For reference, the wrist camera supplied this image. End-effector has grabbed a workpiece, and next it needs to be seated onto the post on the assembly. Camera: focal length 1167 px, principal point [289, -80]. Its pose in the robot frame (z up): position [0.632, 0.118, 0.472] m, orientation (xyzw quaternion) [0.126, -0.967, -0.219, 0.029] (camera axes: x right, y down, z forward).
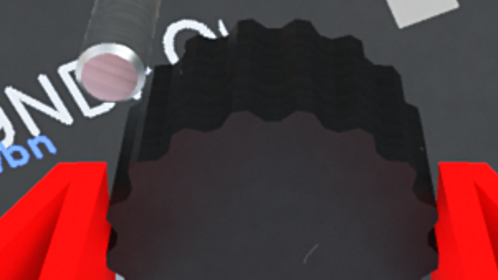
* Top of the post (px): [109, 77]
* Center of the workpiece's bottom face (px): [274, 146]
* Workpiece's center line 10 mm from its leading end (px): [273, 218]
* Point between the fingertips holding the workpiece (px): [273, 228]
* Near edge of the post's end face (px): [111, 53]
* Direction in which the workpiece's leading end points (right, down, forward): [0.00, -0.43, 0.90]
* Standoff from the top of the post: 3.8 mm
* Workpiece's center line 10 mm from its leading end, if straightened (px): [272, 218]
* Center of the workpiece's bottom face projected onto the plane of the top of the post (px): [274, 122]
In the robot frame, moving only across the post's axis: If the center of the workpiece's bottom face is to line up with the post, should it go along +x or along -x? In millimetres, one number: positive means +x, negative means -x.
16.2
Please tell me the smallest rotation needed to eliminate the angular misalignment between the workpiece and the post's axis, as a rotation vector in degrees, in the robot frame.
[0, 0, 0]
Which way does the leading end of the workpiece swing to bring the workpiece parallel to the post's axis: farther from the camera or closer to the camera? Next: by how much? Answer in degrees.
0 degrees
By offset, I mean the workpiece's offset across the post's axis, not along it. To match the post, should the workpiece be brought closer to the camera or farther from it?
Closer
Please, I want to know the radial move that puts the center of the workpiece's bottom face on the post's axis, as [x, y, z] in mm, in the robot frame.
[16.2, -1.0, 0.0]
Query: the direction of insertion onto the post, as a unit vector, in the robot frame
[0.00, 0.00, -1.00]
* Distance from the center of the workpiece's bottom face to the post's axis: 16.2 mm
